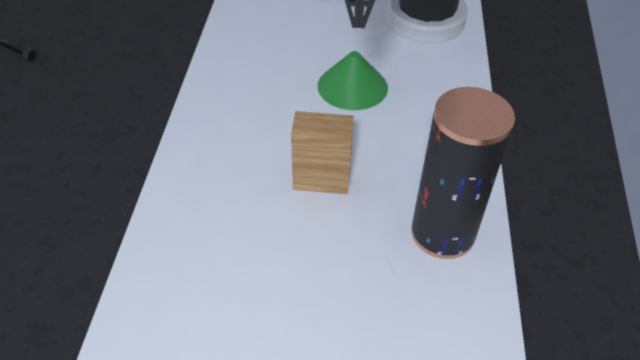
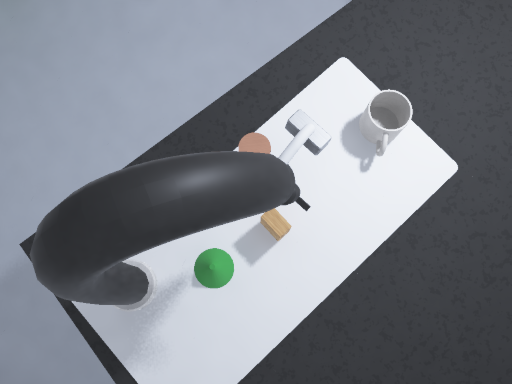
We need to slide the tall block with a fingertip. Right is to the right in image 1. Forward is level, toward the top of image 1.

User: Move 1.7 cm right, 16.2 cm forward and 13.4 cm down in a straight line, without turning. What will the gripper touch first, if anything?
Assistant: Nothing
